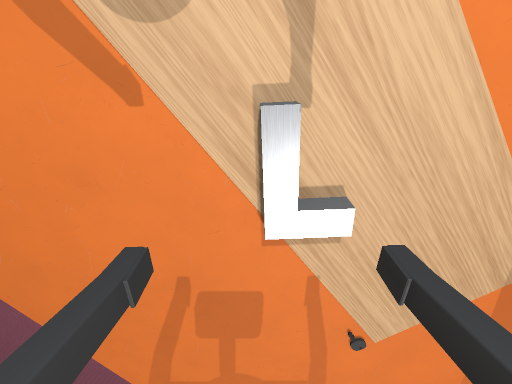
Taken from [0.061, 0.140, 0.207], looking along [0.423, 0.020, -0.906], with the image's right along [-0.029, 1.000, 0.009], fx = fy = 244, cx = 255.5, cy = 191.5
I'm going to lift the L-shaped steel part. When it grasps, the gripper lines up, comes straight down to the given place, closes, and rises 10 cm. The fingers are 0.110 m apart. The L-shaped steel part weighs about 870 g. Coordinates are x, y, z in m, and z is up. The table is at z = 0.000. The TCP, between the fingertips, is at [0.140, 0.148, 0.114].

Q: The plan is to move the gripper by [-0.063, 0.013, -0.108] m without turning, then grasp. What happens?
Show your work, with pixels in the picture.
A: Open fingertips: [208, 101] and [350, 101]
Their height above the table: 0.006 m
Way in: clear.
The fingers overlap it by 0.017 m from their tips.
Width at the pads: 0.028 m
Once gripped, the pads press on it head-on.
Weight: about 870 g
Center of mass: [293, 188], 0.071 m horizontally from the middle of where it's gripped
That's more twist than the pads can resist.
Answer: It swings in the fingers, since they grip too far from its center of mass.

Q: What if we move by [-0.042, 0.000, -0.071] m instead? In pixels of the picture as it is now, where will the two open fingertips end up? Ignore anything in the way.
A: [182, 138] and [345, 137]

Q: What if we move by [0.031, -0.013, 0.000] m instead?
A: [134, 304] and [339, 302]

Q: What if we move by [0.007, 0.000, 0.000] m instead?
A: [153, 270] and [375, 268]
